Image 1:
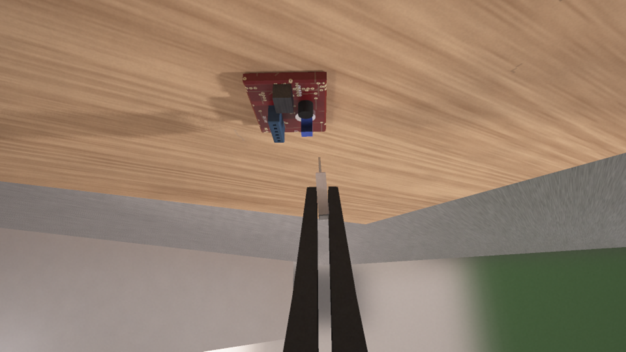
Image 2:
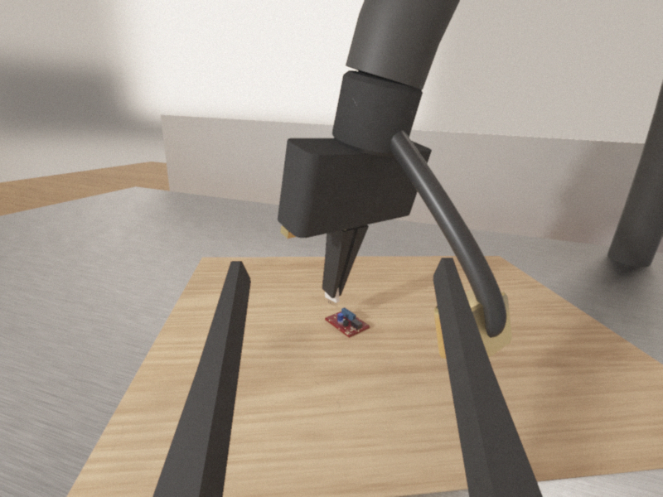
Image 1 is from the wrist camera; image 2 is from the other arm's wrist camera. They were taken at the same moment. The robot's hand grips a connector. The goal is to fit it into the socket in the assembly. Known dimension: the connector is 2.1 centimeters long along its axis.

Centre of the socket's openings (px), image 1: [276, 133]
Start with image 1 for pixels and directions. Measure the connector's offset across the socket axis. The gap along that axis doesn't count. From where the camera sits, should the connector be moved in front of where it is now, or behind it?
in front
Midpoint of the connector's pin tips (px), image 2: [332, 305]
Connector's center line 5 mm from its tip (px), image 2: [332, 300]
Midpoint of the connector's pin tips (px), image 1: [319, 162]
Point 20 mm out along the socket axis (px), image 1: [274, 186]
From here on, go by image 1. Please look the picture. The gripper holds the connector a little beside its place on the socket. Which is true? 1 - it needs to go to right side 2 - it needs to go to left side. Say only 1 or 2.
2
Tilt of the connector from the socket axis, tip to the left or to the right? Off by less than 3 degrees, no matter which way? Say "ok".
Left
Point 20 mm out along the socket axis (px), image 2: [350, 292]
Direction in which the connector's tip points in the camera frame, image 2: [0.06, 0.94, 0.33]
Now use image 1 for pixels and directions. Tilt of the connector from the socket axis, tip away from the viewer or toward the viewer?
Toward
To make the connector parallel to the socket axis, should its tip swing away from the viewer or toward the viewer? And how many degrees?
5 degrees away
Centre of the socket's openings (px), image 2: [348, 311]
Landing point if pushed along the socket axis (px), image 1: [319, 140]
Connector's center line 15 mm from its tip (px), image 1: [322, 202]
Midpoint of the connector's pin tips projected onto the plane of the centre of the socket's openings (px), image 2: [332, 313]
